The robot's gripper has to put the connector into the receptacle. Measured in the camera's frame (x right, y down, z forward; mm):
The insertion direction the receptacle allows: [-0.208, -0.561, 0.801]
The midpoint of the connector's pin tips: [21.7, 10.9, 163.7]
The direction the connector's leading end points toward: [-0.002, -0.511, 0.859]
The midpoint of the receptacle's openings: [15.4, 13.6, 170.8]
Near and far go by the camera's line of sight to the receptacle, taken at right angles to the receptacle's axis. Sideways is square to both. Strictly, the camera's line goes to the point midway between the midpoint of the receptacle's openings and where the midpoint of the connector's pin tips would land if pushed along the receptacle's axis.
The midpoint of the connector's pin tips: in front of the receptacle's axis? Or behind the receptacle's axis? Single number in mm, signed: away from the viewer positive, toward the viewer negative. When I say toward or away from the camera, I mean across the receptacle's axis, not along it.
-3.7
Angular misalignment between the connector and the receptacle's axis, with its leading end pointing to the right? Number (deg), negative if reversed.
9
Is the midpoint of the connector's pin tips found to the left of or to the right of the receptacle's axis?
right
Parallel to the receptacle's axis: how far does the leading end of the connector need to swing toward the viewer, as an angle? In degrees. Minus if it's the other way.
9
